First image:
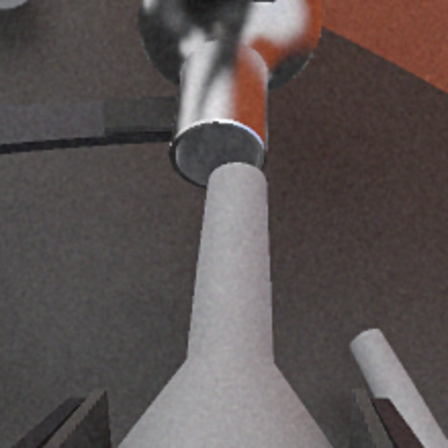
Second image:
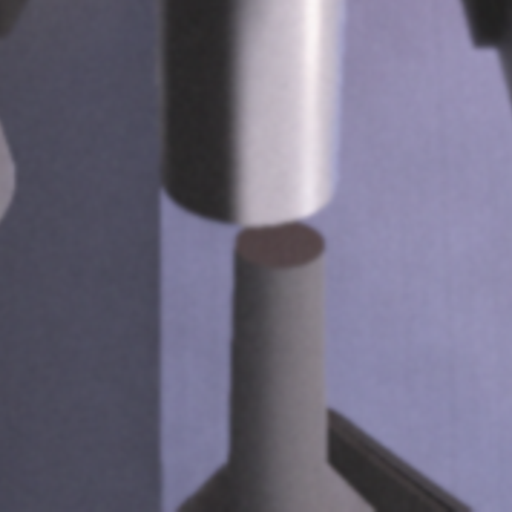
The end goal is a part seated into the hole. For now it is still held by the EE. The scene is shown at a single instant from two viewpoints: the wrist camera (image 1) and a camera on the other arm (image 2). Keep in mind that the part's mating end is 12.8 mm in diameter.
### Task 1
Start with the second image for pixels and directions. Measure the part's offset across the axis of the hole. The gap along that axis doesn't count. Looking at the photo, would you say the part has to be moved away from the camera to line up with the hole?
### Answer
No
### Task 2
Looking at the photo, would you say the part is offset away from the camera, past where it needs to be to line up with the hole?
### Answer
Yes
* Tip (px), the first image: x=237, y=183
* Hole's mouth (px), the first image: x=217, y=157
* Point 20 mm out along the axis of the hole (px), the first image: x=211, y=234
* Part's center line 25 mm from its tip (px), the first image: x=232, y=295
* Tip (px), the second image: x=279, y=243
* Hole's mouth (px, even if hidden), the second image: x=248, y=181
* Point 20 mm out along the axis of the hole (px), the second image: x=248, y=328
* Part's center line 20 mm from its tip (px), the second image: x=277, y=373
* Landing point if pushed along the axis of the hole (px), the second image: x=281, y=165
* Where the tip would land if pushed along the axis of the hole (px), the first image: x=239, y=146
